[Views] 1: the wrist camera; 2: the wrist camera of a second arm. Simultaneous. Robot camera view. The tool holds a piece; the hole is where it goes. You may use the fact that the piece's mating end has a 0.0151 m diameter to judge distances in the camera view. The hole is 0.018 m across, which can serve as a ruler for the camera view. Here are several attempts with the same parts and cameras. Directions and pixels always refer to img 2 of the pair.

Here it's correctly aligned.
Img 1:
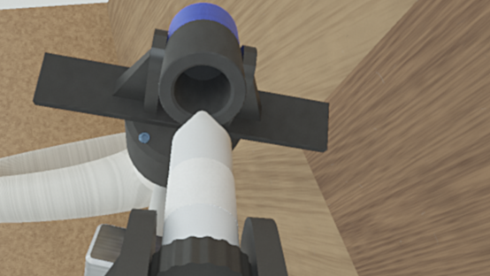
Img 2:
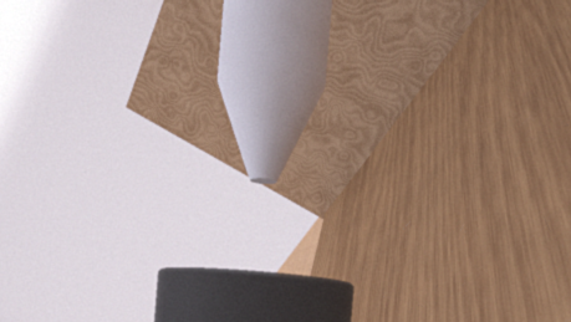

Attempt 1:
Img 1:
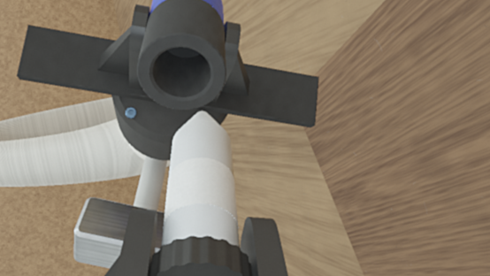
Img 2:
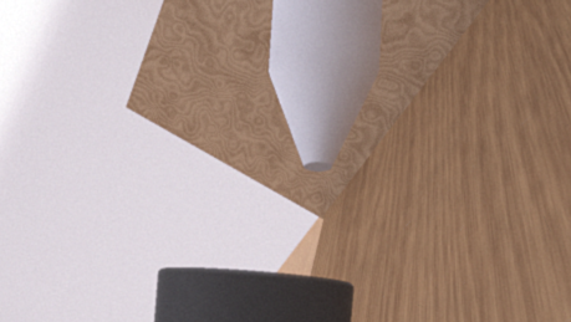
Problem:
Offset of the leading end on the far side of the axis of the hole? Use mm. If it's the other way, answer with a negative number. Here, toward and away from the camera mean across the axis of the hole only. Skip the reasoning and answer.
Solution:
-1.7
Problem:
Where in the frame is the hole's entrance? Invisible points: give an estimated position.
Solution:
[255, 277]
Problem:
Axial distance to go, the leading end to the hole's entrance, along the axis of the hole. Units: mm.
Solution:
15.6 mm
